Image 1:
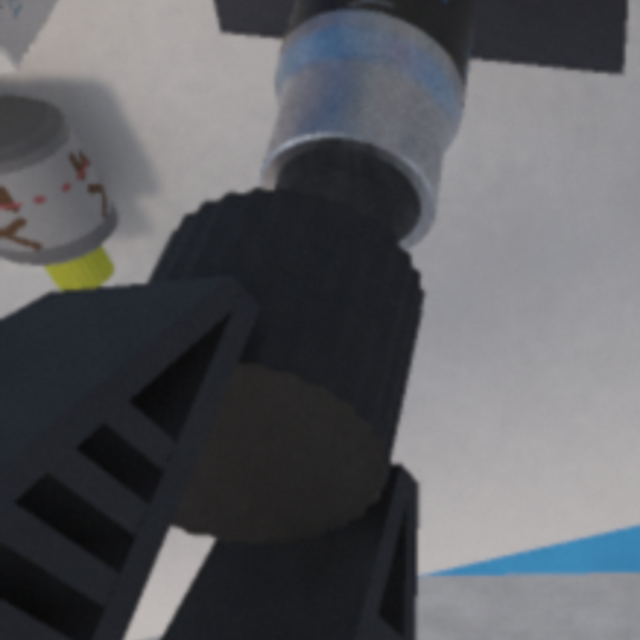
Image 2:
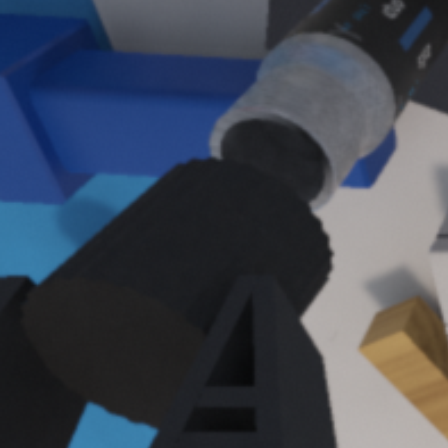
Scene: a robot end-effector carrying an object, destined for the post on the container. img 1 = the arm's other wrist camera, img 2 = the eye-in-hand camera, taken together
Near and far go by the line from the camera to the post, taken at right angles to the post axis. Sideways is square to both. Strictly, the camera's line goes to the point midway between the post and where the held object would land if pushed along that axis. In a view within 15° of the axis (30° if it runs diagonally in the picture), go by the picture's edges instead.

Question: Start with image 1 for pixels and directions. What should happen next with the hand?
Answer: Swing the object's back end 3° right and 3° away from the camera, pivoting on its leading end. Shift the object 3 mm right and 3 mm towards the camera. Then push it straight on.
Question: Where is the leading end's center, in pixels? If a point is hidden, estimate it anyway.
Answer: (300, 283)
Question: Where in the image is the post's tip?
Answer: (349, 201)
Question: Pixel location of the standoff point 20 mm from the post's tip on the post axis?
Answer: (325, 314)
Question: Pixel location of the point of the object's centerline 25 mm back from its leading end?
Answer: (245, 441)
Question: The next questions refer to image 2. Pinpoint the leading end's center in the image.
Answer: (246, 234)
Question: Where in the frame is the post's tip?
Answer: (272, 164)
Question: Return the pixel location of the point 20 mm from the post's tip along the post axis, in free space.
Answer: (212, 237)
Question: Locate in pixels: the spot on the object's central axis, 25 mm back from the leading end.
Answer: (143, 348)
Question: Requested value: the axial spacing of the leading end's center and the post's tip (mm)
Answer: 13 mm
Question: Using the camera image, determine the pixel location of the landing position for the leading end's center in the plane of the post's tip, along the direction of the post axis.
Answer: (283, 187)
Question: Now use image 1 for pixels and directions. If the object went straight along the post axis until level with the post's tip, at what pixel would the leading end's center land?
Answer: (317, 210)
